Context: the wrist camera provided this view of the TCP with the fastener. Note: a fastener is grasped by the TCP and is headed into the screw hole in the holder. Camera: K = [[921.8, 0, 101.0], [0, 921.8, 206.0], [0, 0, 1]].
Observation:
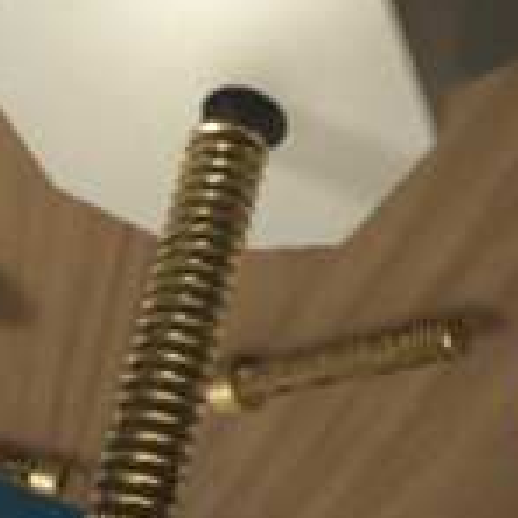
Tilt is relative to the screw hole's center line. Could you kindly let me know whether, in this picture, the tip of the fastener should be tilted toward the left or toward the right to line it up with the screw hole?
The tip should be tilted toward the right.
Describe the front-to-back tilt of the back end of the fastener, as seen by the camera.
Leaning away from the camera
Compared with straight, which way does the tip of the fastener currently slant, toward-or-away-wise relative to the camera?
Toward the camera
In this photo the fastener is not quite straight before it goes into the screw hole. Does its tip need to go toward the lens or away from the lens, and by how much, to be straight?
Away from the lens, 15°
